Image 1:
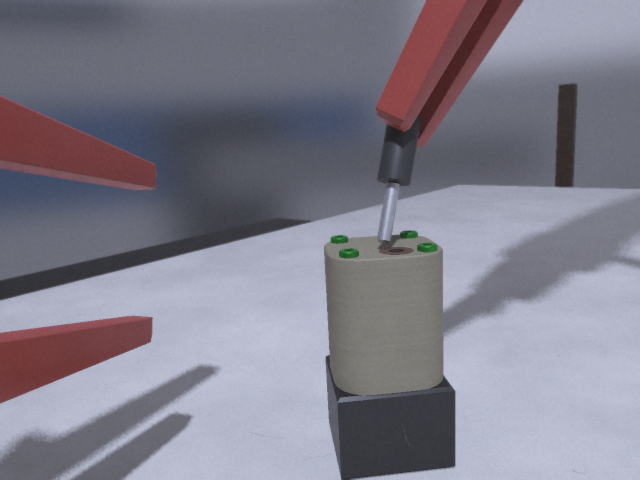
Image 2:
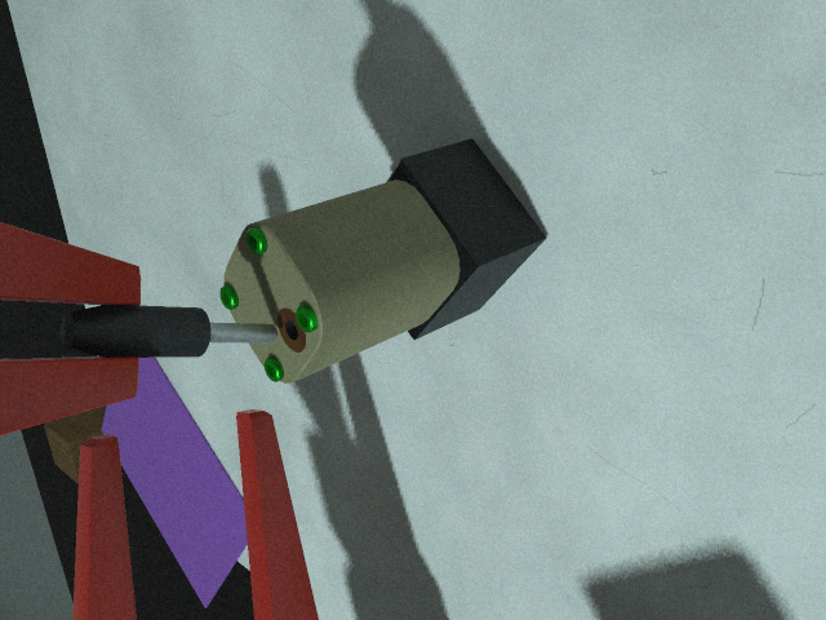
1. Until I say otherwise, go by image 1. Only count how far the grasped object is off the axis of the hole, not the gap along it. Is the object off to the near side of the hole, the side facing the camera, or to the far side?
far
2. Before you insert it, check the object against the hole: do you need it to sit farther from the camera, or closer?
Closer
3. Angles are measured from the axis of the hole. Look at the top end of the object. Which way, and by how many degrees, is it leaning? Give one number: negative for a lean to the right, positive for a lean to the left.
-11°
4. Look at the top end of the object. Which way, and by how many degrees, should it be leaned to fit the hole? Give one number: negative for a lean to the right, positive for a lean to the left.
+11°
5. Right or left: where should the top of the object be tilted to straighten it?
left
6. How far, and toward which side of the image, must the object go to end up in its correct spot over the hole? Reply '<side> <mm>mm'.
right 4mm
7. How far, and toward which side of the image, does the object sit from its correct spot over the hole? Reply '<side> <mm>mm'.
left 4mm
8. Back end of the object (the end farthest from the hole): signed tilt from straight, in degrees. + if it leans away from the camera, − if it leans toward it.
18°
